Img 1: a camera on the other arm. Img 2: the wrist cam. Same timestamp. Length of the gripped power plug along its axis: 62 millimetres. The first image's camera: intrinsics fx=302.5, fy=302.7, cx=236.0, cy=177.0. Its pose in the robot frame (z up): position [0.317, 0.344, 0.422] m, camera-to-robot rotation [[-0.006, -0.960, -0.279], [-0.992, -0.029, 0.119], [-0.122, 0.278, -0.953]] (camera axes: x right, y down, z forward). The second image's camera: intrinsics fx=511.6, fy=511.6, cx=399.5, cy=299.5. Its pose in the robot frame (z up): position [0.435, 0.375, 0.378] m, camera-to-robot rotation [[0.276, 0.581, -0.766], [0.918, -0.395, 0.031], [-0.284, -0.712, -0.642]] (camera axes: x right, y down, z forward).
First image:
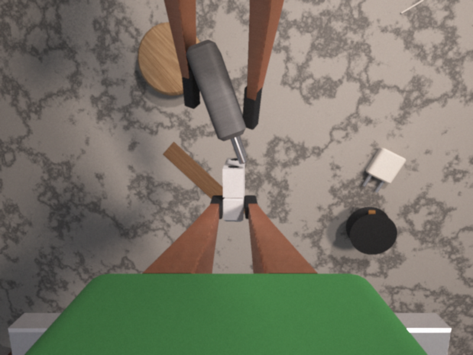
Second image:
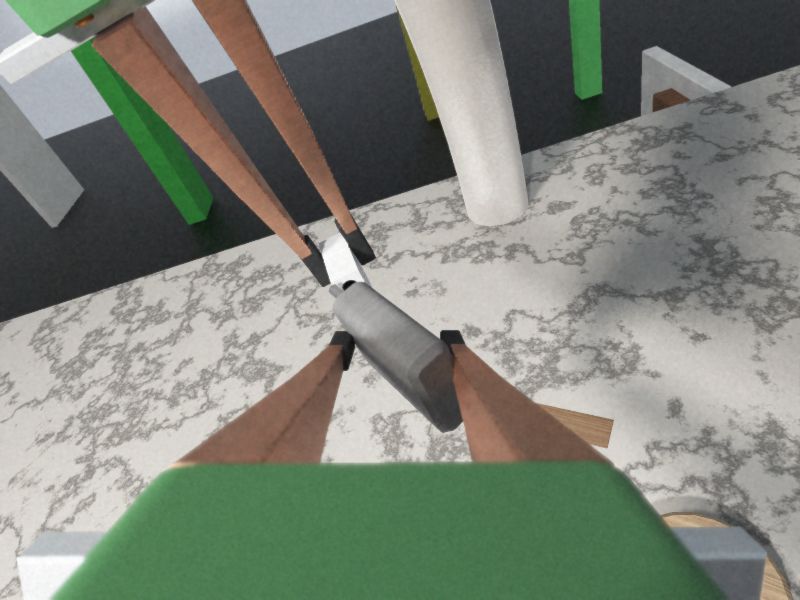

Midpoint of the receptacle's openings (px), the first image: (234, 163)
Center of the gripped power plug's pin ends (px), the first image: (243, 160)
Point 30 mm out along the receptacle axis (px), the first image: (234, 110)
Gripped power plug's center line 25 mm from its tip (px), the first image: (228, 117)
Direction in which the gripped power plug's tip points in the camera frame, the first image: [0.34, 0.92, 0.20]
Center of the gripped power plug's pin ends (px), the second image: (343, 305)
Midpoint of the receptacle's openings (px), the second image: (360, 303)
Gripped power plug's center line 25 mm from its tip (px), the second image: (379, 335)
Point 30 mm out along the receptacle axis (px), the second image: (378, 353)
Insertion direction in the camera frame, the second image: [-0.28, -0.59, 0.76]
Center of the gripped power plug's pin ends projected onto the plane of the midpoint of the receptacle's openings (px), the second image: (342, 300)
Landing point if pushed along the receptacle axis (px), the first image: (243, 165)
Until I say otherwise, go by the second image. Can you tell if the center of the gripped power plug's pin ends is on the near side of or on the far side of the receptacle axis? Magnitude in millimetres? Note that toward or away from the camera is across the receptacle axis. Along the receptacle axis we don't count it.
Near side, 4.1 mm
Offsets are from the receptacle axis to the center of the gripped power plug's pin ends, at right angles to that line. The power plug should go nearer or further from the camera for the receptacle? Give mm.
Further, 4.1 mm.
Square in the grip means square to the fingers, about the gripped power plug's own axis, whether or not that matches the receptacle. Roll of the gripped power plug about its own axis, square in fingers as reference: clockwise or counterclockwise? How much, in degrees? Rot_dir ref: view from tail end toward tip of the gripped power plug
Counterclockwise, 24 degrees
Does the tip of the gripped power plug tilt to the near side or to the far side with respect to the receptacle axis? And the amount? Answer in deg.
Far side, 1 degree
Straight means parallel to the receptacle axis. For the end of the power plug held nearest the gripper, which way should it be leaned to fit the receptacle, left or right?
left
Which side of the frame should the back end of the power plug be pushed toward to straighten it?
Left
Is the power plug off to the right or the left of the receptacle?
It's off to the left.
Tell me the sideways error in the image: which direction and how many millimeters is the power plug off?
Left, 6.3 mm
